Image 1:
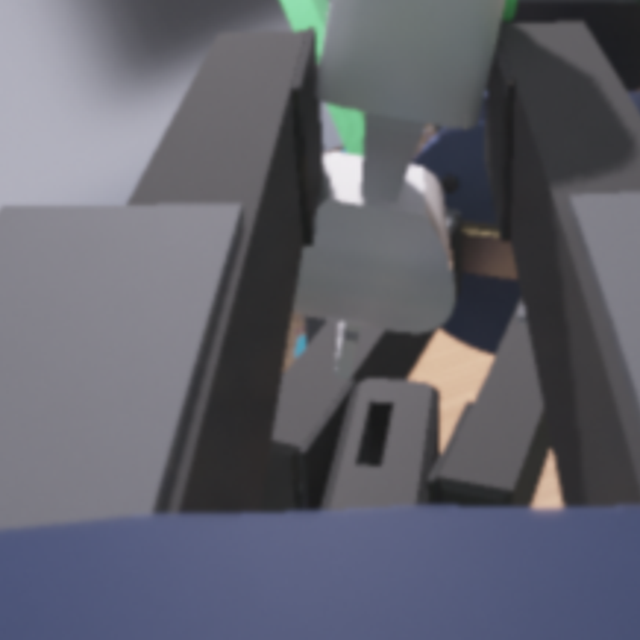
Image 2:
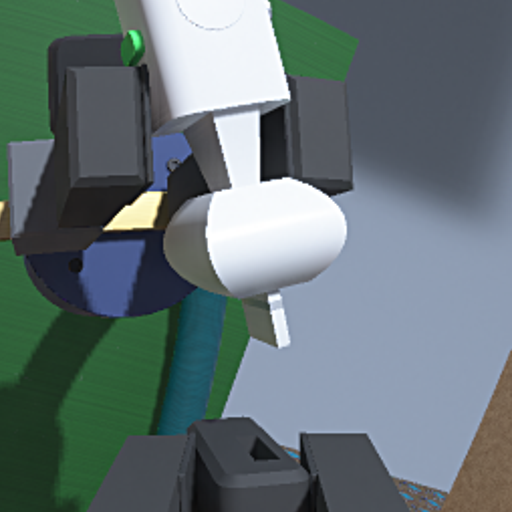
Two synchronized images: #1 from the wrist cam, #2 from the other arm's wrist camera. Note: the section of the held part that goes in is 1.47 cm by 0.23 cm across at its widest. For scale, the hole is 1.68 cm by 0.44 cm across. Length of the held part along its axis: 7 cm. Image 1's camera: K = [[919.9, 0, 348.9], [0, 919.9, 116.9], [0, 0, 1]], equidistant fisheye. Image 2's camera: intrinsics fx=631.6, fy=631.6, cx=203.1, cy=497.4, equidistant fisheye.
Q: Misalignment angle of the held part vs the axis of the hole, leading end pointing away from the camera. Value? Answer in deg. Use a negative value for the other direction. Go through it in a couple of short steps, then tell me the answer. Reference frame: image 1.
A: If it were straight, the held part would be seen about 55° from end-on
It's seen about 57° from end-on
Its rear end leans 57 - 55 = 2° away from the camera, so its leading end points toward the camera
Answer: -2
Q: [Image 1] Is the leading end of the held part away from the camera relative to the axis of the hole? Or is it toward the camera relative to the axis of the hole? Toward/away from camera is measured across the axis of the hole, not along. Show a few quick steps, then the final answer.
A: Image 1: leading end at x=344, y=352, hole at x=375, y=432
Image 2: leading end at x=269, y=340, hole at x=256, y=447
Let g be the gap along the axis, d the offset away from image 1's camera, and s the offset to the right in image 1
s ≈ -4.4 mm
In image 1 it looks 12.6 mm out along the axis: 0.76 g + 0.65 d + 0.01 s = 12.6
In image 2 it looks 19.6 mm out along the axis: 0.96 g - 0.25 d - 0.11 s = 19.6
Solving: g = 19.1 mm, d = -2.9 mm
Answer: Toward
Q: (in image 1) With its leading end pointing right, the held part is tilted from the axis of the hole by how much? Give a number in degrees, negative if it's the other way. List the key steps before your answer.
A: Leading end at x=344, y=352
50 mm back along its center line: x=407, y=34
If it were straight, that would be at x=326, y=33
The difference has a component of 81.0 px right
At about 7.61 px/mm, that's 81.0 / 7.61 = 10.6 mm
Its rear end leans asin(10.6 / 50) = 12° that way, so its leading end points left
Answer: -12
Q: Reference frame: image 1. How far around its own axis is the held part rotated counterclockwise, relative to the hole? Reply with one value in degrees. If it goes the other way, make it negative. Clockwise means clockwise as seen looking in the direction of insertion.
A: 6
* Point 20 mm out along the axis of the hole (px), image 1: x=371, y=335
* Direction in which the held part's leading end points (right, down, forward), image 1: [-0.17, 0.93, 0.31]
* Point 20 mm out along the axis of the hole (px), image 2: x=253, y=339
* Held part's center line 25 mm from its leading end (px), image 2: x=239, y=208
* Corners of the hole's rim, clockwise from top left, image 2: x=235, y=436, x=256, y=435, x=279, y=459, x=255, y=461
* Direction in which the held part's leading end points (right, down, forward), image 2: [0.23, 0.87, 0.44]
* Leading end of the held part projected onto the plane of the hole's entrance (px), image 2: x=270, y=440
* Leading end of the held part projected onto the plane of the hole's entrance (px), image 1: x=349, y=445
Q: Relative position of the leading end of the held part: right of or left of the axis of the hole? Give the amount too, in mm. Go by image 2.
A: 2.8 mm right
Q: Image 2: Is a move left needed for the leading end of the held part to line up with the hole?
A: Yes
